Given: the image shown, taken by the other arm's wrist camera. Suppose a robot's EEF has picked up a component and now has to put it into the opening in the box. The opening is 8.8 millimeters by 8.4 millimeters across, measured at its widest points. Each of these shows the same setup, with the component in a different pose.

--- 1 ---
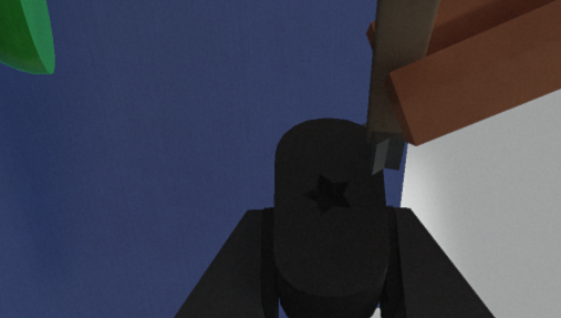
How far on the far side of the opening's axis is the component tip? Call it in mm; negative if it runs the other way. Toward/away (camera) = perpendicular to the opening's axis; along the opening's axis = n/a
6

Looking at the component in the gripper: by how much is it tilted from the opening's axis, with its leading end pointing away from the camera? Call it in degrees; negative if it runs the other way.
0

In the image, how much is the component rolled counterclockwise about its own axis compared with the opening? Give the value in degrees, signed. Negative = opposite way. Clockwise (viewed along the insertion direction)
-7

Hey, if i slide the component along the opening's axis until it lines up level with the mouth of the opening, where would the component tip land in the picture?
[378, 172]

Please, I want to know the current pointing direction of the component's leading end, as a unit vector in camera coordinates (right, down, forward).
[0.01, 0.46, 0.89]

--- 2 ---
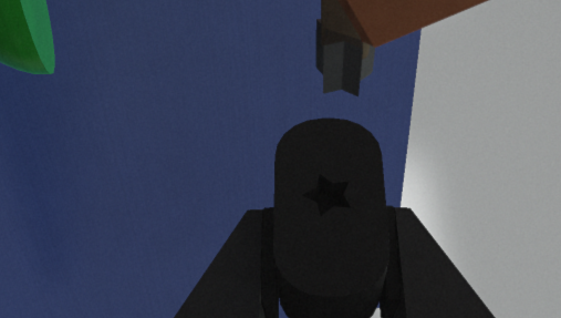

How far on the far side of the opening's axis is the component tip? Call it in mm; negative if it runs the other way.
0

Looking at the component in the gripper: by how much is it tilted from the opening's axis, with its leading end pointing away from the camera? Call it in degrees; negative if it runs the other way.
0

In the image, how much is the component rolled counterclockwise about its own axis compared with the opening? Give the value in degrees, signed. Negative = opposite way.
-26

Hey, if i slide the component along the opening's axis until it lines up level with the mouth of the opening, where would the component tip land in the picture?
[335, 196]

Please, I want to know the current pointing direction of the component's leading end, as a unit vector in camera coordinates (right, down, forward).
[0.02, 0.46, 0.89]

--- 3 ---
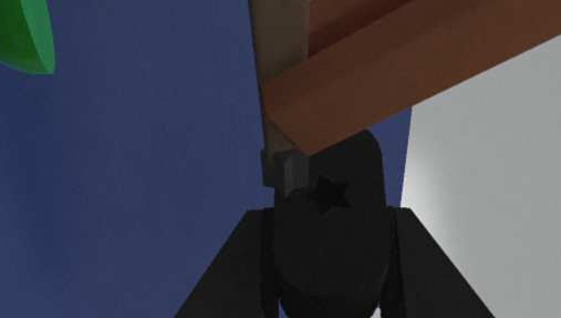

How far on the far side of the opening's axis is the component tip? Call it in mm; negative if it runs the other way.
0

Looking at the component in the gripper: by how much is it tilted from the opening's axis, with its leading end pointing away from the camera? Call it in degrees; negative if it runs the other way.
-8

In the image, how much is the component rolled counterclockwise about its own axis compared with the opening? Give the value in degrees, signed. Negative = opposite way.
17

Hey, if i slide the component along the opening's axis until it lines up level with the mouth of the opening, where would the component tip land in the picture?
[287, 197]

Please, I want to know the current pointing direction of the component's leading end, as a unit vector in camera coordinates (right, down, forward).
[0.01, 0.58, 0.81]

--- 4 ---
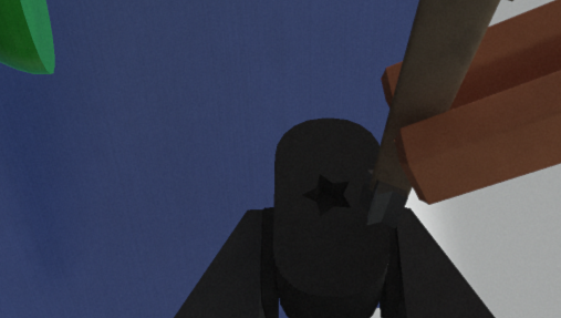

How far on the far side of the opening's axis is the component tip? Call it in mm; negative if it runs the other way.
-5

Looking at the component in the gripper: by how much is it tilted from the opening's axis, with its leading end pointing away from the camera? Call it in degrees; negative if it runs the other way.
-4

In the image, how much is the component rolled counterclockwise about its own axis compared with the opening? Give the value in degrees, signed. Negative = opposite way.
-23

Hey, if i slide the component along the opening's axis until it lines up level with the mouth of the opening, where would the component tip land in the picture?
[378, 227]

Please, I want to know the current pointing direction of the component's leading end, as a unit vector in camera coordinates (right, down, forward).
[-0.10, 0.51, 0.86]

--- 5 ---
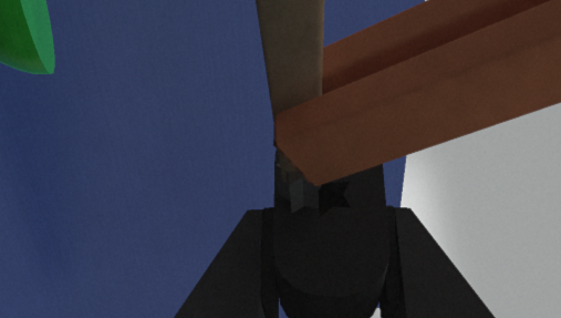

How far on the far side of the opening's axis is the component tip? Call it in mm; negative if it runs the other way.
-1

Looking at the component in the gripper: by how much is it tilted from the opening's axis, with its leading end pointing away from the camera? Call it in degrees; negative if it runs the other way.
-2

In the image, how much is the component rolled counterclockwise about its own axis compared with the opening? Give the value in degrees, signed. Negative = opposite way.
-7

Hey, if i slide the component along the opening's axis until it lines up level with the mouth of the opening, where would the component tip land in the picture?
[301, 197]

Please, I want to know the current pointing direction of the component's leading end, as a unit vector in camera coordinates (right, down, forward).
[0.04, 0.49, 0.87]

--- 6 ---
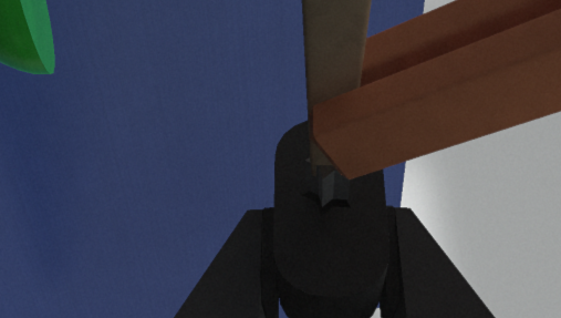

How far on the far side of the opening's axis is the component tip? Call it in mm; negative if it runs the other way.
0

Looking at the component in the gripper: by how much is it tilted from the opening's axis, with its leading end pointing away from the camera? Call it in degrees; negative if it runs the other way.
0

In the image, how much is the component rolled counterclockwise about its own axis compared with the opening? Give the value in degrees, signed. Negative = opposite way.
0

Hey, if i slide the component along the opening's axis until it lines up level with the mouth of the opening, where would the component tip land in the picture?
[328, 194]

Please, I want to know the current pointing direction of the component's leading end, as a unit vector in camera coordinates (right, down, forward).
[0.02, 0.46, 0.89]

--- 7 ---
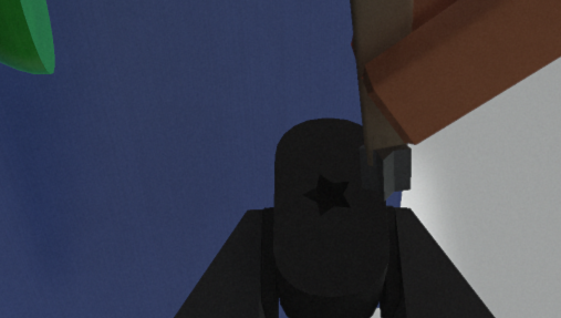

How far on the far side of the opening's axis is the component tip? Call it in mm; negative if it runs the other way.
-3

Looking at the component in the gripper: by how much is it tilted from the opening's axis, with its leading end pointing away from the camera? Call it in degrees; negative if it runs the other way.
-12

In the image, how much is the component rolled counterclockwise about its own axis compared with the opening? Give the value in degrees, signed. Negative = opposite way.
8

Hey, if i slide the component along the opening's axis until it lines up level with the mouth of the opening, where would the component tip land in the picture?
[381, 216]

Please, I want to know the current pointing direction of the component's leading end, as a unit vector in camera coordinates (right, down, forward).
[0.13, 0.65, 0.75]

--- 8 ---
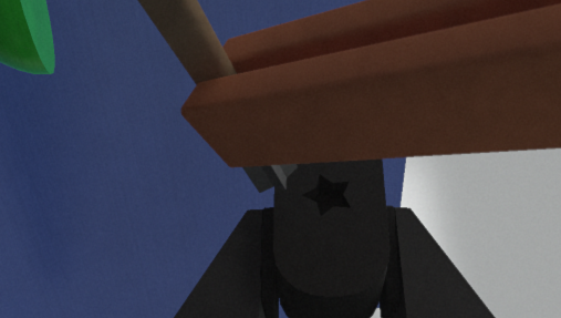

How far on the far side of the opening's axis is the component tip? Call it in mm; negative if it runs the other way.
0

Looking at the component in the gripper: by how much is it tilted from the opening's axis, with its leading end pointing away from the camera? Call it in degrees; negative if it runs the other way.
-4

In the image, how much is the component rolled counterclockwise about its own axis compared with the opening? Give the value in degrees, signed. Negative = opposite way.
-25

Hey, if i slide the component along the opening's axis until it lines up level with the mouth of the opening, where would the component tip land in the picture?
[277, 197]

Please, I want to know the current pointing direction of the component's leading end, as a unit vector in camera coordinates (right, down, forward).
[0.34, 0.49, 0.80]
